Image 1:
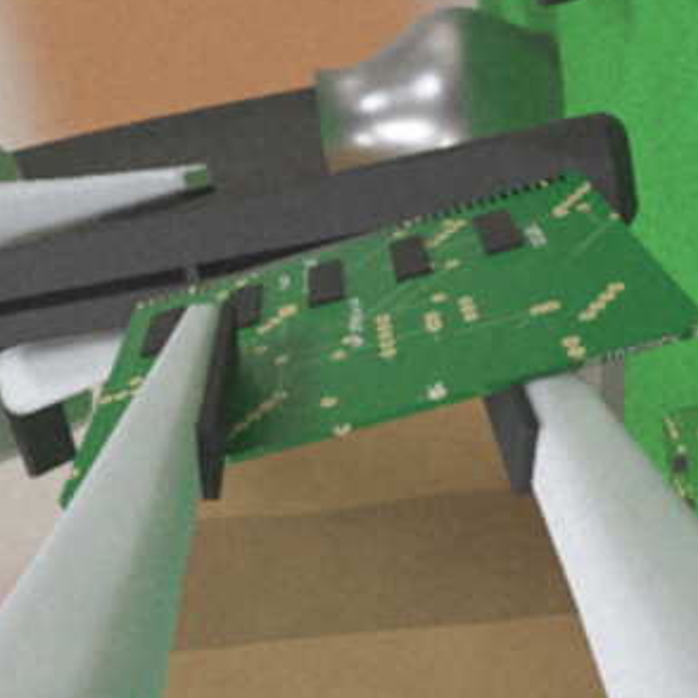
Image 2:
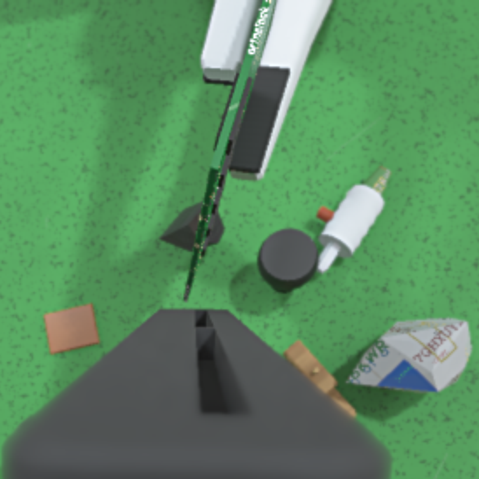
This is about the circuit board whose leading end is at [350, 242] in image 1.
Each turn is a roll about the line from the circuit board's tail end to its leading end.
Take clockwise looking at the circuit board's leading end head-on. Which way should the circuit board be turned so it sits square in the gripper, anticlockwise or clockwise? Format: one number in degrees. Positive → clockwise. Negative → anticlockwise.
-17
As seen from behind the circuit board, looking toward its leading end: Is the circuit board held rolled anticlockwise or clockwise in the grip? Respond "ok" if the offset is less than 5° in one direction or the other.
Anticlockwise
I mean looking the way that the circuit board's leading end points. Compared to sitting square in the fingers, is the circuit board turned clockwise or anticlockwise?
Anticlockwise
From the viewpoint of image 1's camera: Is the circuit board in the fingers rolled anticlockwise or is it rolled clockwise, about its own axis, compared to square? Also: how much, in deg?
Anticlockwise, 17°
